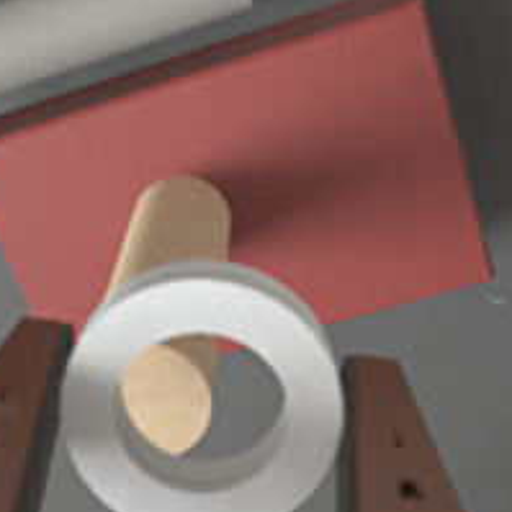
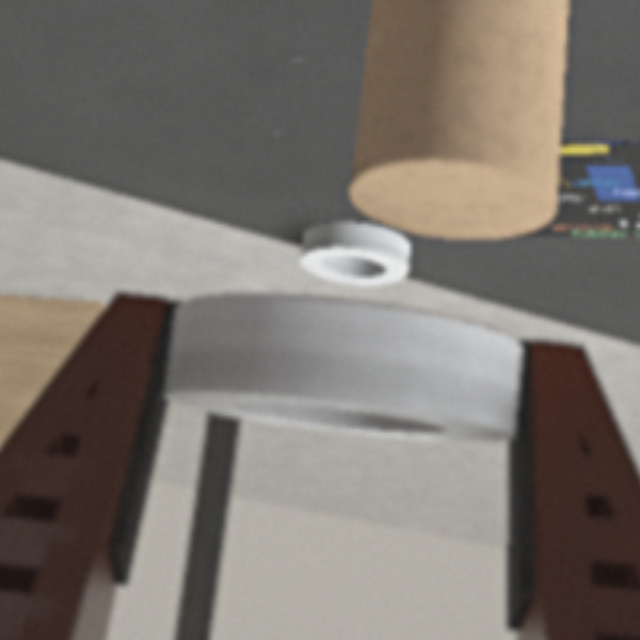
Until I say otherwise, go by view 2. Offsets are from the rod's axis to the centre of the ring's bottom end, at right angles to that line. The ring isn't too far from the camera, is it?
Yes, it is.

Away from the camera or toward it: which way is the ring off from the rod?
away

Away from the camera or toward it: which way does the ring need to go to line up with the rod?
toward

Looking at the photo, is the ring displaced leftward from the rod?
Yes

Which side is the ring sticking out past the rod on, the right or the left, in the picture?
left

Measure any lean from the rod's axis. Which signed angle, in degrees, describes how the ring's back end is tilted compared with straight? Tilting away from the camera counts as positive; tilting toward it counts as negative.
+7.3°
